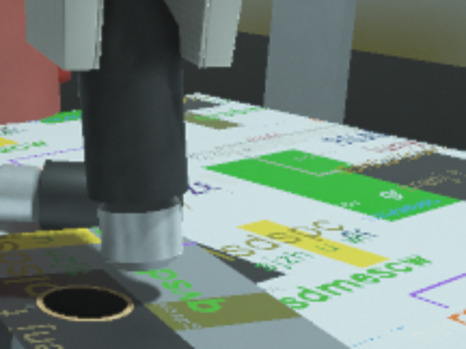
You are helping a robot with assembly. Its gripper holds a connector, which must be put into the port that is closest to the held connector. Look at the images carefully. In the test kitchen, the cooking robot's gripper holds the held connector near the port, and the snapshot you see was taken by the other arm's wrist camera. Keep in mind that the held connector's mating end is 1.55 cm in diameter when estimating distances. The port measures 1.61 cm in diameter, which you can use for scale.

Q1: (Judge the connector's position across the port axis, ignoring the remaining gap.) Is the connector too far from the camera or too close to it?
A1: Too far from the camera, by 6.5 mm.

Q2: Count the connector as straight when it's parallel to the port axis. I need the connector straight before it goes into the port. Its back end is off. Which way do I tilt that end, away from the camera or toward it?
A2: Toward the camera.

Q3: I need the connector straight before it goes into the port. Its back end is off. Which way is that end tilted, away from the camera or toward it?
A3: Away from the camera.

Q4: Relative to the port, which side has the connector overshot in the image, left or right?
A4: Right

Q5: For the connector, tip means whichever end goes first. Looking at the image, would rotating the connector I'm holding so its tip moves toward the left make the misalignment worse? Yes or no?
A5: No

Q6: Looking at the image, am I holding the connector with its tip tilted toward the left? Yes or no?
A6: No

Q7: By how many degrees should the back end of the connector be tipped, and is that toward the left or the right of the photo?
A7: 7°, toward the right.
